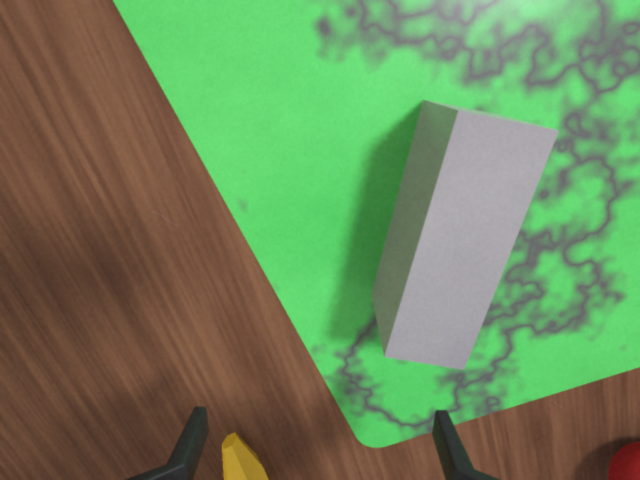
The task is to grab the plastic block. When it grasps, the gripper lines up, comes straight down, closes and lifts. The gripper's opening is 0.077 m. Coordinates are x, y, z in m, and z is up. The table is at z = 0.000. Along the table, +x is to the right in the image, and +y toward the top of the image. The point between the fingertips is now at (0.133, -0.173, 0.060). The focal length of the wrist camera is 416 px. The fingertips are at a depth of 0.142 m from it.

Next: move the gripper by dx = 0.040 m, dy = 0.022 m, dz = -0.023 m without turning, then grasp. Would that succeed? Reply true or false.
true
